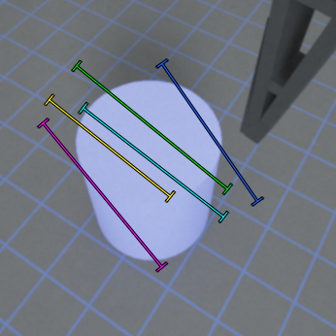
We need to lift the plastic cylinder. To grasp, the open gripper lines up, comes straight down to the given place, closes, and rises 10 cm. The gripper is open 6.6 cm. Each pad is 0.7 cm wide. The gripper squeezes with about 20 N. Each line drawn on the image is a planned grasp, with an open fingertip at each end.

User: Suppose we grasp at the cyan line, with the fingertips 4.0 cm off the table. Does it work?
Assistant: Yes.
